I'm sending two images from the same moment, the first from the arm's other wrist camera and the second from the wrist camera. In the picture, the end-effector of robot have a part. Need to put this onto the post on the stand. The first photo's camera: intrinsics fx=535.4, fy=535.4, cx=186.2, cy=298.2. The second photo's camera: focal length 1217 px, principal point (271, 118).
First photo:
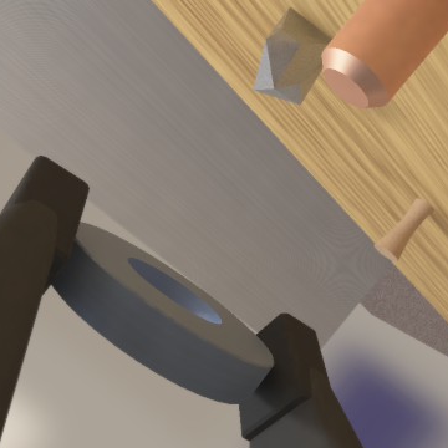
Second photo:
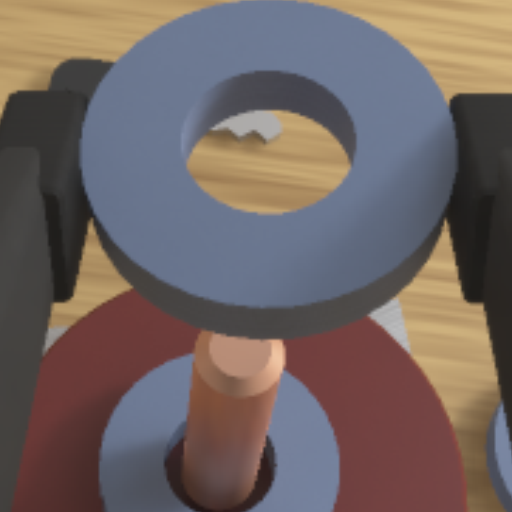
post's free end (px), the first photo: (345, 88)
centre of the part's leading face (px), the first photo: (175, 289)
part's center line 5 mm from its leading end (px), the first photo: (158, 314)
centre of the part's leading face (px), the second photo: (268, 177)
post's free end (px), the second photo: (240, 348)
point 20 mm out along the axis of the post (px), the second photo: (253, 278)
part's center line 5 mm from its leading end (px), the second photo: (268, 151)
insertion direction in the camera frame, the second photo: [-0.10, 0.59, 0.80]
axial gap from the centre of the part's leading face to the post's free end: 40.9 mm
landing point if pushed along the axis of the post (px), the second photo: (240, 338)
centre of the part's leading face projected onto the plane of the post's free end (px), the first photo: (341, 89)
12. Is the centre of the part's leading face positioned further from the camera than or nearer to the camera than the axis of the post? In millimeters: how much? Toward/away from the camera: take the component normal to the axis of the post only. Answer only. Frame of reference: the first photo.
further, 1.3 mm
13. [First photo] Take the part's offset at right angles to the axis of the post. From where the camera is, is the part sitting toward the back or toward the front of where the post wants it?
back
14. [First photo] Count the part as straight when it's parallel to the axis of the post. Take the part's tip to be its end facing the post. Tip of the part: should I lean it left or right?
Right.
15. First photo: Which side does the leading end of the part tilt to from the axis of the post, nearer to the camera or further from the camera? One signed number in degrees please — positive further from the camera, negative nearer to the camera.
-2
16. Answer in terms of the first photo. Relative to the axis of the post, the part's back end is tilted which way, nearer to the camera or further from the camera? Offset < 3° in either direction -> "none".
none
